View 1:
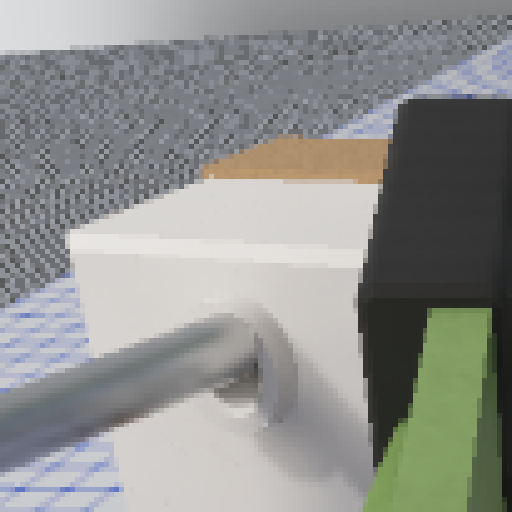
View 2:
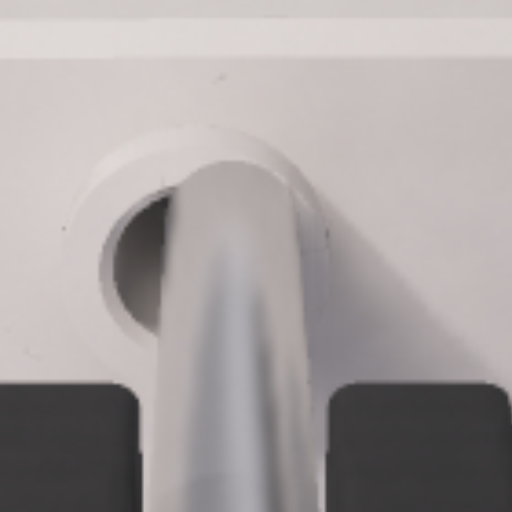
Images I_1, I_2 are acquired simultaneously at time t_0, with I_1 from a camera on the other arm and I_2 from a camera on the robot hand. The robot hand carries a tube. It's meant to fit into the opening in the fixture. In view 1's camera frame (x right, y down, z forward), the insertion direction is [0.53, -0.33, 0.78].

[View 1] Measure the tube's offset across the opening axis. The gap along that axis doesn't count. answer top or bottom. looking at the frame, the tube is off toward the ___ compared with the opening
top
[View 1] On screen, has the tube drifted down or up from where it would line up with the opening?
Up
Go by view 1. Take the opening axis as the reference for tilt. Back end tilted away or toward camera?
toward
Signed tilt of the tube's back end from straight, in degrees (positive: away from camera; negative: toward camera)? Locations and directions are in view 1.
-2°
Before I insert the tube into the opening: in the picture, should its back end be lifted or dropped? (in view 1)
Dropped
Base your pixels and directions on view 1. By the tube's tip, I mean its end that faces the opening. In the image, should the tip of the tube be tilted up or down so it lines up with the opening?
up
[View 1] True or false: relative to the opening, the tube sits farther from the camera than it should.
False
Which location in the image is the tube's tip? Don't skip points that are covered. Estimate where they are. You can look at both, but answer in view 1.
(230,345)
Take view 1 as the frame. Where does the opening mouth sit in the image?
(224,370)
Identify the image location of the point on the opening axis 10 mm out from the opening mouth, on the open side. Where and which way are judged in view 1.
(161,401)
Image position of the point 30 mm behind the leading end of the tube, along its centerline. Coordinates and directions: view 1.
(19,426)
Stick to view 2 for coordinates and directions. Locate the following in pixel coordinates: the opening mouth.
(195,275)
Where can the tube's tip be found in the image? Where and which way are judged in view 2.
(231,225)
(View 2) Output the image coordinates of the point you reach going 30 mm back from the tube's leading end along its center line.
(232,428)
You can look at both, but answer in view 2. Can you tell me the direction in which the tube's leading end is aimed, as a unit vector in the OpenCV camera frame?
[0.00, -0.48, 0.87]
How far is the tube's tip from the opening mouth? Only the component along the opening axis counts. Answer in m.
0.0004 m
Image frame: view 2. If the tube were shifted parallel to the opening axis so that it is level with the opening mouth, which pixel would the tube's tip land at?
(231,222)
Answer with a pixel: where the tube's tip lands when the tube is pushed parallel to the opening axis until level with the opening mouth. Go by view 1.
(232,344)
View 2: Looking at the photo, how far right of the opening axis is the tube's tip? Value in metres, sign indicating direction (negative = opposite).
0.0021
